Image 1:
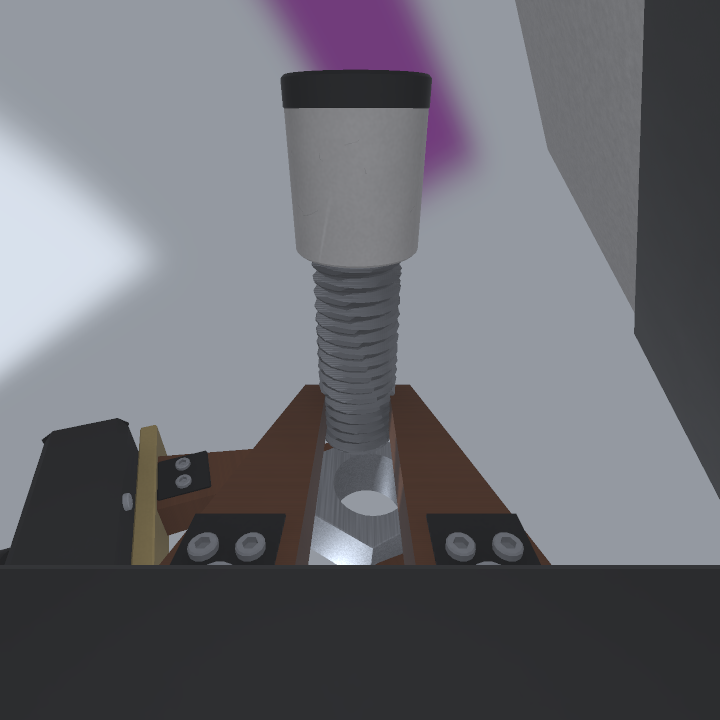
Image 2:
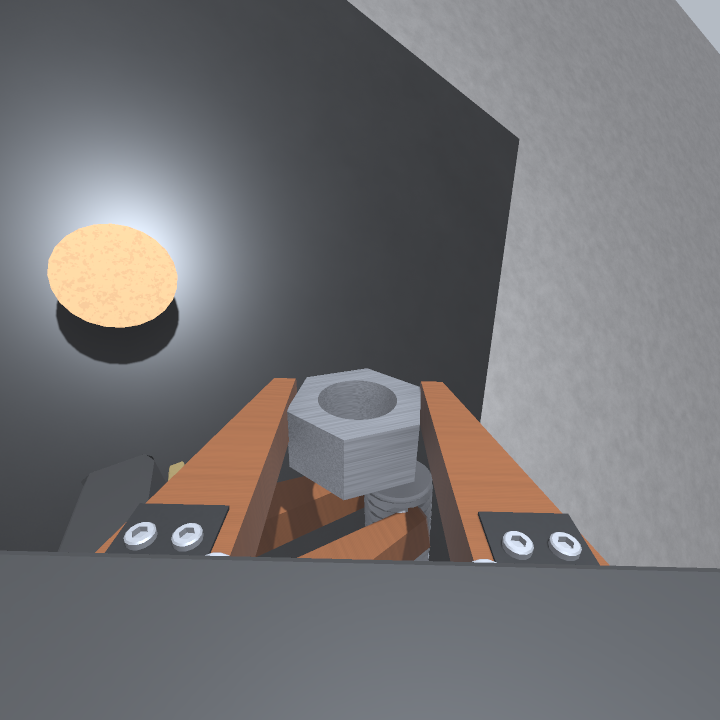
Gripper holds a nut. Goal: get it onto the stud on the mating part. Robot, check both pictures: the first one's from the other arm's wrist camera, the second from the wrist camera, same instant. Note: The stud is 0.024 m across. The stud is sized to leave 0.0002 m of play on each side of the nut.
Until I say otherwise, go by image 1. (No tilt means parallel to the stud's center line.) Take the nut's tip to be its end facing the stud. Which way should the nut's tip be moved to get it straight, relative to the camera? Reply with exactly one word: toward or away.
away
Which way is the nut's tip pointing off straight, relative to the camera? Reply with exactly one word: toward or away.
toward
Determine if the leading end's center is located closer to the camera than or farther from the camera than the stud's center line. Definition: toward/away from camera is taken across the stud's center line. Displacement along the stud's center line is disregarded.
Closer
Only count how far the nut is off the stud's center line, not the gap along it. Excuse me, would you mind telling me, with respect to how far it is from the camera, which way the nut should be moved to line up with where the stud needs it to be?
Farther from the camera
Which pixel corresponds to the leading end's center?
[371, 482]
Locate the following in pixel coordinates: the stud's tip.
[357, 430]
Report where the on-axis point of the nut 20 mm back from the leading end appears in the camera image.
[367, 518]
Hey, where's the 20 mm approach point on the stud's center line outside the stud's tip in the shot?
[357, 471]
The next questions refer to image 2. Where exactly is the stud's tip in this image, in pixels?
[398, 475]
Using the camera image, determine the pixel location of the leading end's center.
[356, 452]
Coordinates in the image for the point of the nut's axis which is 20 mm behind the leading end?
[357, 399]
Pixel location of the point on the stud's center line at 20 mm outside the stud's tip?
[398, 424]
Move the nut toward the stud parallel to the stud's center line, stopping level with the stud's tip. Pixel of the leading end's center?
[357, 477]
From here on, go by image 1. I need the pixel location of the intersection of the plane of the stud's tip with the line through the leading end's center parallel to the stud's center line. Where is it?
[371, 459]
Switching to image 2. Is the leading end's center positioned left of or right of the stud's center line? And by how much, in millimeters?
Left, 13.8 mm
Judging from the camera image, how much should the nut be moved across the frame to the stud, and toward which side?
13.8 mm toward the right
